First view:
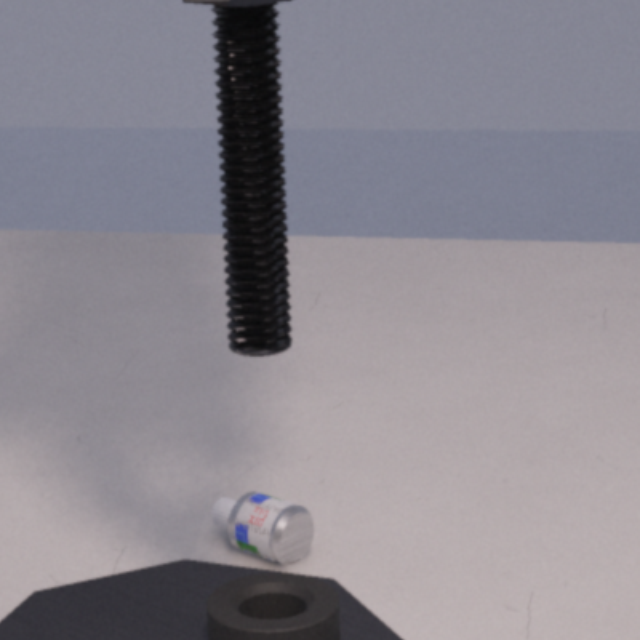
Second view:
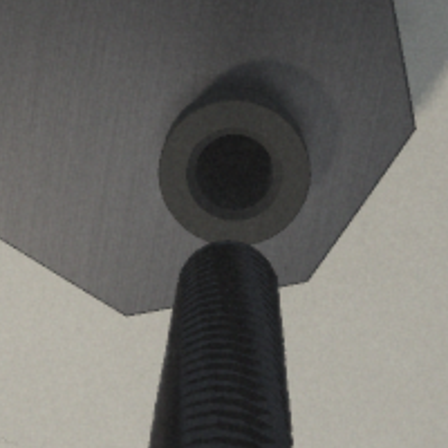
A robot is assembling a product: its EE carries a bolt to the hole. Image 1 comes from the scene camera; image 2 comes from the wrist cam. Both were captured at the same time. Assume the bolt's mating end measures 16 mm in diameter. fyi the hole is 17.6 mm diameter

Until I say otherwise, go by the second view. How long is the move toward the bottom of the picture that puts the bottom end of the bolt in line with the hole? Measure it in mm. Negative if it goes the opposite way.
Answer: 0
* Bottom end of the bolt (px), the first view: (260, 347)
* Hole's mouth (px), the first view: (272, 600)
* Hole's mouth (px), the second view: (234, 174)
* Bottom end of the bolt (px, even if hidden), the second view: (227, 285)
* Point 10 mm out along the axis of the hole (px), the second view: (234, 186)
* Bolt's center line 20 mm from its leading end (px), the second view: (225, 338)
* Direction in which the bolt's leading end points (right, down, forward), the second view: [0.03, -0.26, 0.97]
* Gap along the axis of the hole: 68 mm
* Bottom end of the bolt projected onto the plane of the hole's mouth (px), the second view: (231, 174)
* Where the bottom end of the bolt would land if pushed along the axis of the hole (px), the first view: (271, 601)
